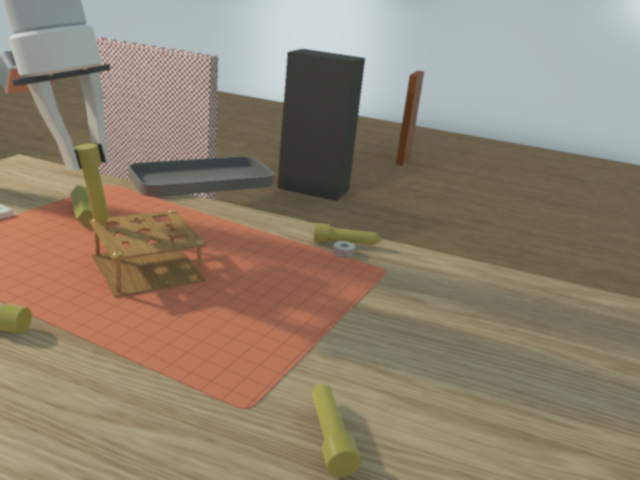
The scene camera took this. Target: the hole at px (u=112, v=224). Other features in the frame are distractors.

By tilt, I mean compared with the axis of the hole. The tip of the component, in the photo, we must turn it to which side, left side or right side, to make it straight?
left

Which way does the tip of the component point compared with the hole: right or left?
Right

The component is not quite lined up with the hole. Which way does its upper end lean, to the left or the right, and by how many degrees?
To the left, 9°

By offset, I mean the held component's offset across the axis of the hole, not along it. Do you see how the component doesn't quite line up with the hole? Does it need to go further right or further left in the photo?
It needs to go further right.
